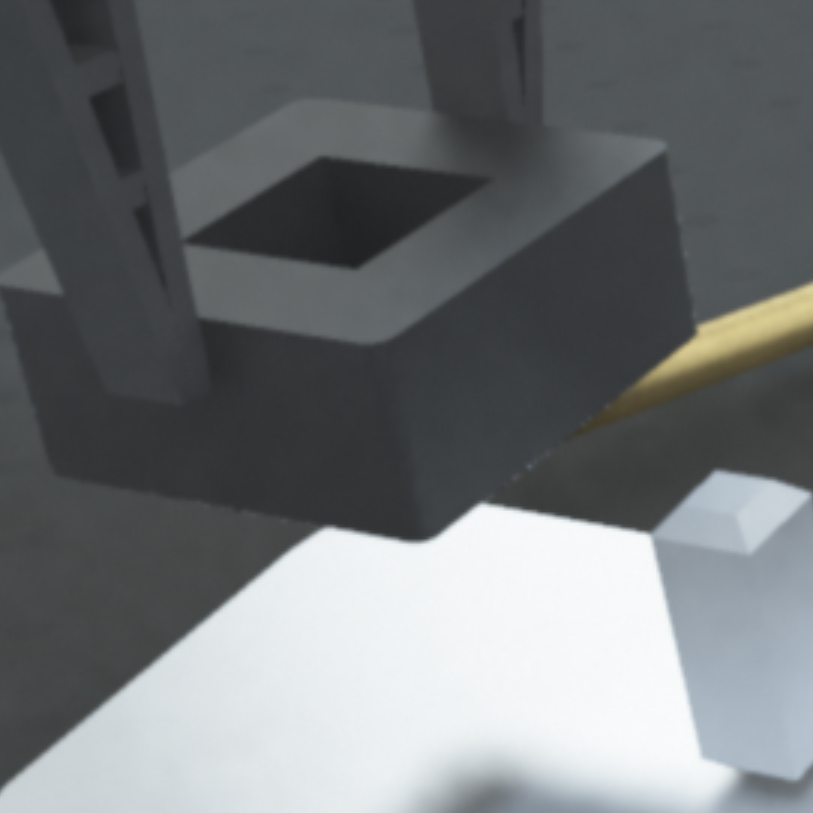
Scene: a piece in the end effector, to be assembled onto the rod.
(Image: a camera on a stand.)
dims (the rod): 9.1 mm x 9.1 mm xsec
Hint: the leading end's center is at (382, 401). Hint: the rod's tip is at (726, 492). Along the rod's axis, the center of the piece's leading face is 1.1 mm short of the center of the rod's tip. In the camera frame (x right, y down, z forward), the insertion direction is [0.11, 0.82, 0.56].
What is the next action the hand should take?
Swing the piece's rear end 2.0° left and 2.1° towards the camera, pivoting on its leading end. Shift the piece 24 mm right and 25 mm towards the camera. Then guide it straight on.
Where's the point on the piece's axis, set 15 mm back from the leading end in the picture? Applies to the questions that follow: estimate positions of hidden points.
(342, 232)
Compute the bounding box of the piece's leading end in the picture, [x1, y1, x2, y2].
[41, 276, 707, 550]
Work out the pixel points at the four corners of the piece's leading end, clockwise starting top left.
(41, 475), (344, 276), (707, 331), (426, 550)
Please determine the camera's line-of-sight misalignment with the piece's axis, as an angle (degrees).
65.2°
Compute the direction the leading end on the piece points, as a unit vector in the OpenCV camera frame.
[0.09, 0.85, 0.52]
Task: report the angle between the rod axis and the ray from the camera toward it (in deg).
60.4°
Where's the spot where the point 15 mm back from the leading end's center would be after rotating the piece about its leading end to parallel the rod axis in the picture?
(336, 236)
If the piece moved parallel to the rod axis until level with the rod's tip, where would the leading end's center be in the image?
(385, 414)
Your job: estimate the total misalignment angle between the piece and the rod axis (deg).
2.9°
